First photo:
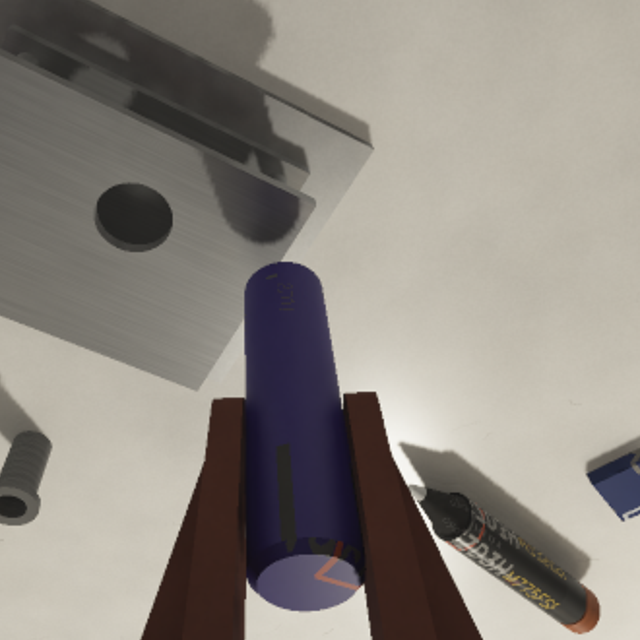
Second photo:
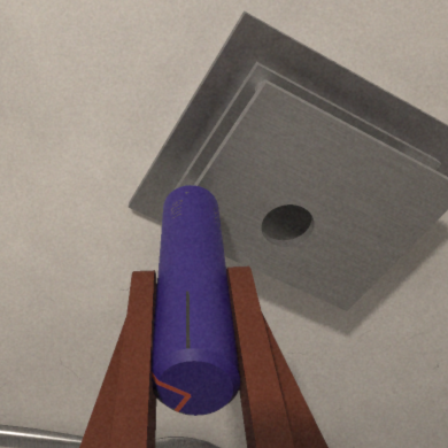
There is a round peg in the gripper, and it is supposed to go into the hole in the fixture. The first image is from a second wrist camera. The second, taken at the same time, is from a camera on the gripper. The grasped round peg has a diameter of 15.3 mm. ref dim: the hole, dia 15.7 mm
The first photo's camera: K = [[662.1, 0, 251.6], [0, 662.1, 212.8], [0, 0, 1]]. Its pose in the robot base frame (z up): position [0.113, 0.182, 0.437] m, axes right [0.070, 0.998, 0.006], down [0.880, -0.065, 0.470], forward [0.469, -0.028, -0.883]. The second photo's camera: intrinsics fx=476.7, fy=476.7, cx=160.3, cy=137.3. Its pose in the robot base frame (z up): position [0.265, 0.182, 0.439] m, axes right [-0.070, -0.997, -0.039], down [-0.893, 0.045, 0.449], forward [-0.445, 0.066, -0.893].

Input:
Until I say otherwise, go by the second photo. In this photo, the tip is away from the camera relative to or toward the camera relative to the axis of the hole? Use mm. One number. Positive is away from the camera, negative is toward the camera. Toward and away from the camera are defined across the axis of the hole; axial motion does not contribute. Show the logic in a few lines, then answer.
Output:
The second photo: tip at [190, 207], hole at [287, 226]
The first photo: tip at [283, 289], hole at [133, 218]
Let g be the gap along the axis, d the offset away from the second photo's camera, and s the offset to the right in the second photo
s ≈ -26.3 mm
In the second photo it looks -11.7 mm out along the axis: 0.63 g + 0.77 d + 0.11 s = -11.7
In the first photo it looks 4.6 mm out along the axis: 0.5 g - 0.73 d + 0.47 s = 4.6
Solving: g = 7.8 mm, d = -17.9 mm
Answer: -17.9
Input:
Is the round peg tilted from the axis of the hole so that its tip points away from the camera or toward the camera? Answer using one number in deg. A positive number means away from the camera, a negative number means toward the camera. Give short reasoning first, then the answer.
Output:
If it were straight, the round peg would be seen about 35° from end-on
It's seen about 31° from end-on
Its back end leans 35 - 31 = 4° toward the camera, so its tip points away from the camera
Answer: 4
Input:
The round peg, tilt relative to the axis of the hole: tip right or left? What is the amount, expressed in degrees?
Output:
0 deg
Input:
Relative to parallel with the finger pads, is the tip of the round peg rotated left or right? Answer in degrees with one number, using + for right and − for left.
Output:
1
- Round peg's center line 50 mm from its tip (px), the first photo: [303, 525]
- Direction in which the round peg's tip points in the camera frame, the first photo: [-0.01, -0.53, 0.85]
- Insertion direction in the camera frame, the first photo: [-0.01, -0.47, 0.88]
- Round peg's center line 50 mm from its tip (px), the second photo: [194, 351]
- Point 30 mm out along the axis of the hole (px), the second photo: [312, 301]
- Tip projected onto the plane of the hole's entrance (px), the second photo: [190, 191]
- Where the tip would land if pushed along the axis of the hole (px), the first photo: [281, 267]
